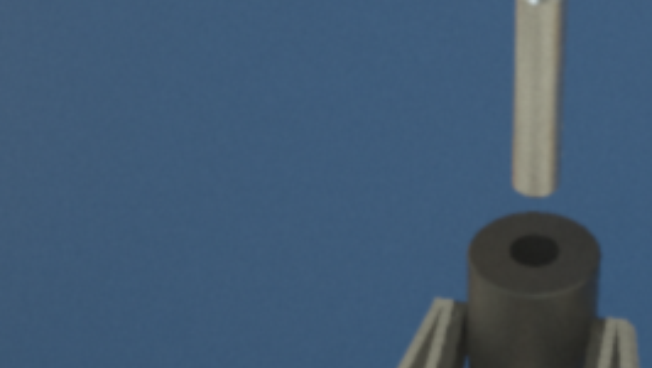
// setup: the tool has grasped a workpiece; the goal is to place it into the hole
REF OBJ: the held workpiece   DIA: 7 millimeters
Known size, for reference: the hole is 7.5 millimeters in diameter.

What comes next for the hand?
It's lined up and straight, so slide it straight in.
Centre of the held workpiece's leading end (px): (536, 185)
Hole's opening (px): (534, 250)
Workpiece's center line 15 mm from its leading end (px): (539, 94)
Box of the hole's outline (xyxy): [509, 234, 559, 266]
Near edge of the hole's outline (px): (534, 266)
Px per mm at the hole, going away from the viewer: 4.3
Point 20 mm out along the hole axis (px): (537, 134)
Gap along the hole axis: 11 mm
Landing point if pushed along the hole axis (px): (534, 250)
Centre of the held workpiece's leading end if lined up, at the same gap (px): (536, 185)
